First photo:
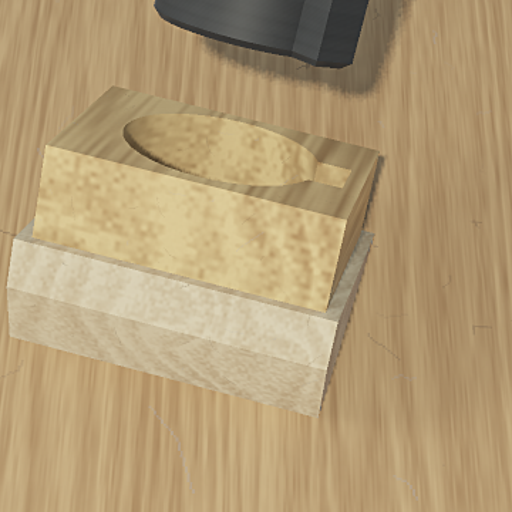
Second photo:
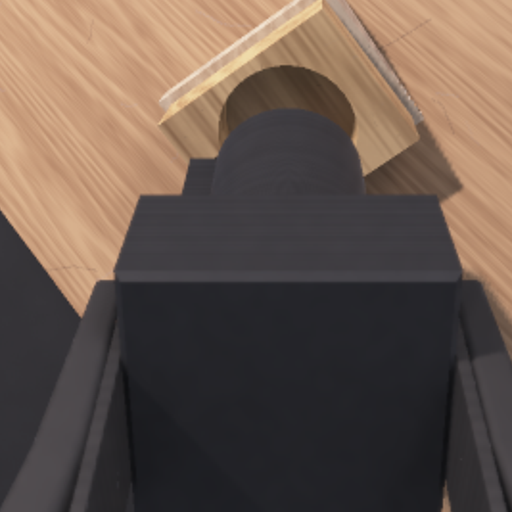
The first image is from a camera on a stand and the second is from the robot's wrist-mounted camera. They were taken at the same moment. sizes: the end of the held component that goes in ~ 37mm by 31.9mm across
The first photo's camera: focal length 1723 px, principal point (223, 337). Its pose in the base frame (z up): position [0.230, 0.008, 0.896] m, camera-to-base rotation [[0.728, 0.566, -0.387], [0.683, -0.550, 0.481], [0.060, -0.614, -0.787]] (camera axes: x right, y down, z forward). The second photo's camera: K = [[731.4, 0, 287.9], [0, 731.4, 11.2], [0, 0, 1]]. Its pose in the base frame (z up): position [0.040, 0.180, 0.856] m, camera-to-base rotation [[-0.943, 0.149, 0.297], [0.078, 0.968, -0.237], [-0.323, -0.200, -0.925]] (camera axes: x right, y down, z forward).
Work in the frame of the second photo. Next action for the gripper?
Swing the held component's rear end 4 deg left and 6 deg towards the camera, pivoting on its tip. Roll it 37 deg counterclockwise, as seen from its rear end. Move the held component 1 mm left and 1 mm towards the camera. Then slide it straight in.
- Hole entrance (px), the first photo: (221, 148)
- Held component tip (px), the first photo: (245, 34)
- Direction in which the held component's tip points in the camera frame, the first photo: [-0.23, 0.92, 0.30]
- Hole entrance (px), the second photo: (287, 132)
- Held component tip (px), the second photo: (288, 172)
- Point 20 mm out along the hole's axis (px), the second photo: (282, 165)
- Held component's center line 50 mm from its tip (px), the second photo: (288, 340)
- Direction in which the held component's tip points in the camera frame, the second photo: [0.00, -0.31, 0.95]
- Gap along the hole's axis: 20 mm
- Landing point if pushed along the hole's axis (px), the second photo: (292, 139)
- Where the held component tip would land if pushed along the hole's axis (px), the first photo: (224, 144)
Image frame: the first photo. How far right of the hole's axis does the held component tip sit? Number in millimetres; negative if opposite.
0
